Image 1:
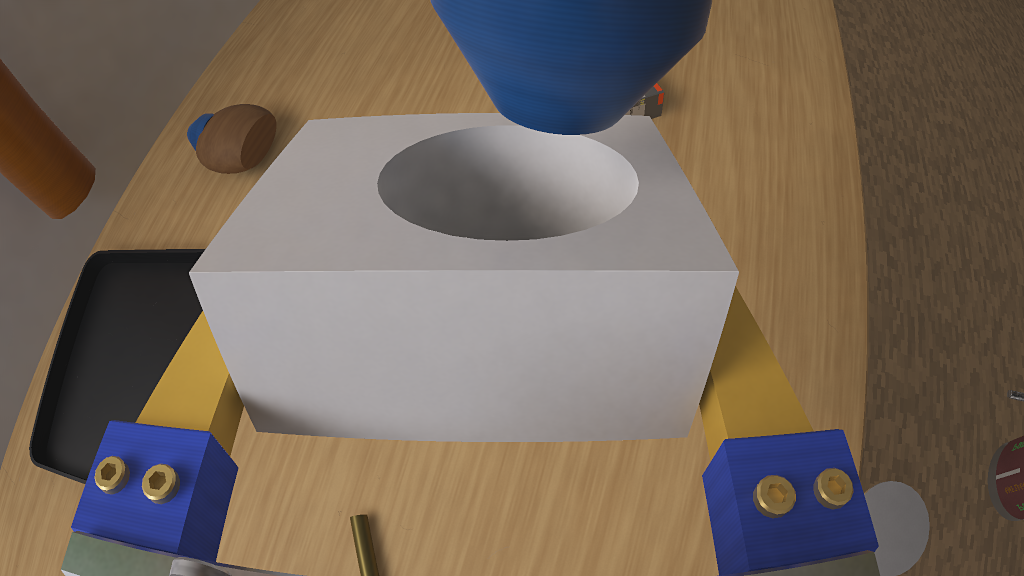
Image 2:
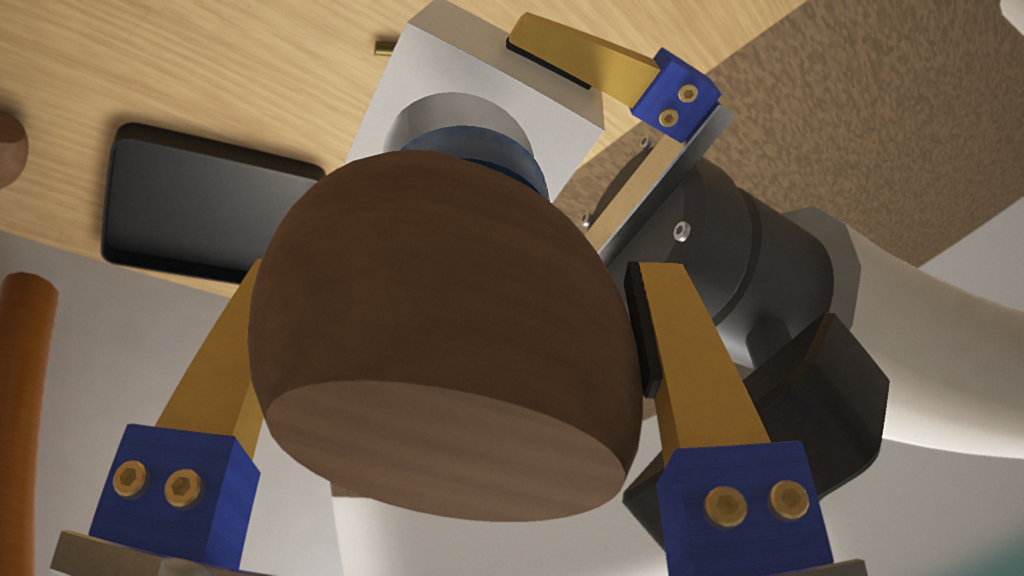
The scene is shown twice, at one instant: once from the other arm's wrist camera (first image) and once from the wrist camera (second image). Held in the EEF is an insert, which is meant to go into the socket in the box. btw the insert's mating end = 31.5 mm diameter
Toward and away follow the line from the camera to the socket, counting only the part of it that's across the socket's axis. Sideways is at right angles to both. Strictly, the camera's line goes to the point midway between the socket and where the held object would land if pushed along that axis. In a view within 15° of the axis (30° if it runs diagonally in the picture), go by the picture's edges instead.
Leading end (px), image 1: (557, 102)
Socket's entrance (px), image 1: (507, 171)
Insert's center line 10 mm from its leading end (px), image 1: (566, 29)
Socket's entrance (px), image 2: (457, 164)
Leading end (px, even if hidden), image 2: (465, 166)
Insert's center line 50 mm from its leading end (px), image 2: (458, 347)
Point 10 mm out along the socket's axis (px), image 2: (447, 186)
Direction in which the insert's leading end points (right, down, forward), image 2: [-0.05, -0.66, 0.75]
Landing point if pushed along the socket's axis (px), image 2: (473, 145)
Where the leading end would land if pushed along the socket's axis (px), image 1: (555, 174)
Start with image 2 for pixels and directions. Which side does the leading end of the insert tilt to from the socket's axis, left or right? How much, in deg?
Left, 9°
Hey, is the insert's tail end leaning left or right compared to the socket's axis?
Right
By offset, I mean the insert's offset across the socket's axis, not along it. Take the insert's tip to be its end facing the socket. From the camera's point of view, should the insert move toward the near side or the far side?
Toward the far side.
